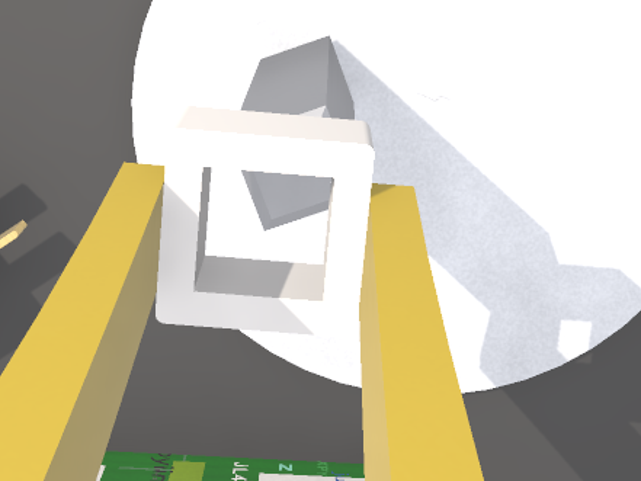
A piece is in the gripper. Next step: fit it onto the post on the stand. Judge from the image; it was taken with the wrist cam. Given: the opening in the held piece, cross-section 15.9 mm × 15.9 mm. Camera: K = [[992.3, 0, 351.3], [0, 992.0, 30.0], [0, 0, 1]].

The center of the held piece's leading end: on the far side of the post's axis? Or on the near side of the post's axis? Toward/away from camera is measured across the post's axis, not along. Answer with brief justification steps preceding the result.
Leading end at (269, 203), post at (294, 173)
Gap along the axis ≈ 9.6 mm
Pushed straight on, it lands at (273, 180)
Its miss has a component of 10.7 px to the far side
Scale that way ≈ 6.74 px/mm
Offset = 10.7 / 6.74 = 1.6 mm
Answer: Far side
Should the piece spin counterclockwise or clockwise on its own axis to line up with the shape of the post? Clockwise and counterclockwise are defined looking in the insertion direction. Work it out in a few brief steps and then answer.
Across its leading end, its midline runs from (175, 195) to (362, 211)
Matched to the post, that would run from (181, 233) to (357, 173)
So it's rolled about 25° clockwise
Answer: Counterclockwise
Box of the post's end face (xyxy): [245, 126, 342, 219]
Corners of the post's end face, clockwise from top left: (245, 150), (317, 126), (342, 195), (271, 219)
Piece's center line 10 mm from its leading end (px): (264, 230)
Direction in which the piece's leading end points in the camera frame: [-0.03, -0.16, 0.99]
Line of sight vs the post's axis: 18°
